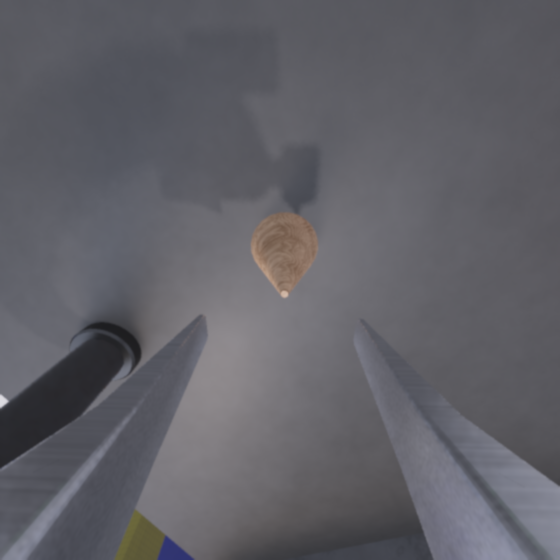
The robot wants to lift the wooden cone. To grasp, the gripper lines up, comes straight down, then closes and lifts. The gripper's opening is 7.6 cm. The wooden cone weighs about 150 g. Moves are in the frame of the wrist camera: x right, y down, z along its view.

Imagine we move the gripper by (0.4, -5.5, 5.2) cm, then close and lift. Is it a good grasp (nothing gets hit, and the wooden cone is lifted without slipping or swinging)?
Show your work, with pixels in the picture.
Open fingertips: (234, 236) and (338, 239)
Their height above the table: 11.0 cm
Way in: clear.
Between the pads: nothing. They close 1.8 cm to the side of it.
Answer: No
